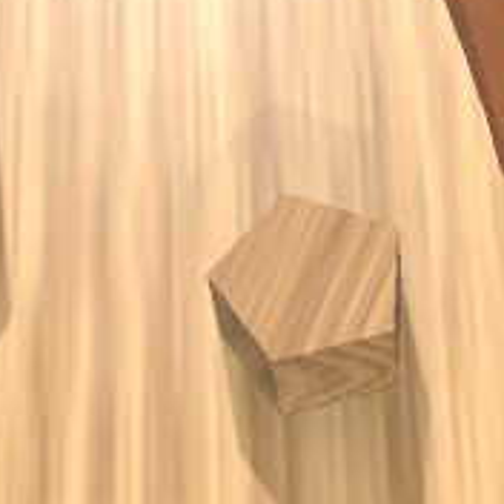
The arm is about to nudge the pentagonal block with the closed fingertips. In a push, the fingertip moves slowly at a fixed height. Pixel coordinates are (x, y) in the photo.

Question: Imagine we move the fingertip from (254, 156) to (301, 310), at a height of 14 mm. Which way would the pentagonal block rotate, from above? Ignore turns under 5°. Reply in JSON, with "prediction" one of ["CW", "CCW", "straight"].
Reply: {"prediction": "straight"}
